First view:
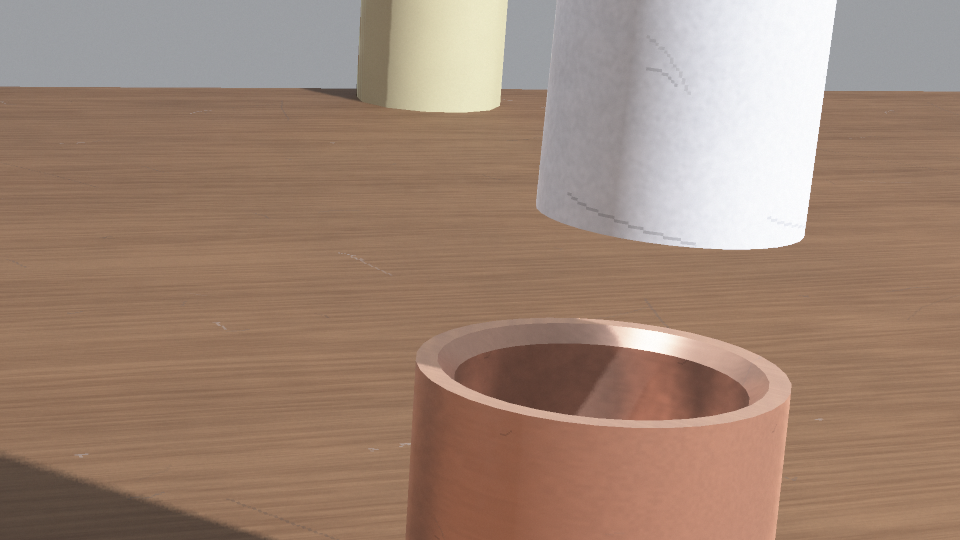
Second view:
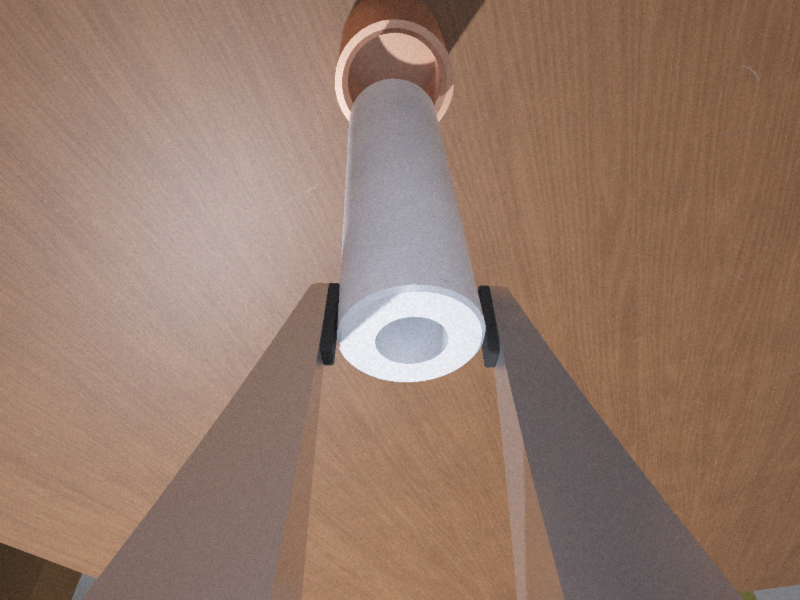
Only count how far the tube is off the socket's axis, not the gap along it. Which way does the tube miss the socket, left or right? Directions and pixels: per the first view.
right

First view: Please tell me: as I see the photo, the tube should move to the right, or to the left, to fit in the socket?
To the left

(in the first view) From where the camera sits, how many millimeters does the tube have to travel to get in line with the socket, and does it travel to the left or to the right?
5.9 mm, to the left

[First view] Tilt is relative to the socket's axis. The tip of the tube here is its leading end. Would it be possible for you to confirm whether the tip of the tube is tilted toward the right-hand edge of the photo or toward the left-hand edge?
It is tilted toward the left-hand edge.
